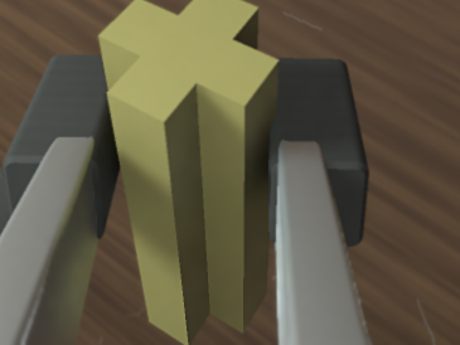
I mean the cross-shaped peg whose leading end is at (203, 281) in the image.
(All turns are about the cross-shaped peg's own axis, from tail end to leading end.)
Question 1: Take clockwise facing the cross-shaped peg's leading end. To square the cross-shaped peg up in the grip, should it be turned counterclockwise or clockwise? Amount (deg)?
Clockwise, 29.8 deg

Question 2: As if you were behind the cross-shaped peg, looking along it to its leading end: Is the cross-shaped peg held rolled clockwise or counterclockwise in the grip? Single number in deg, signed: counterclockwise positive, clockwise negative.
-29.8
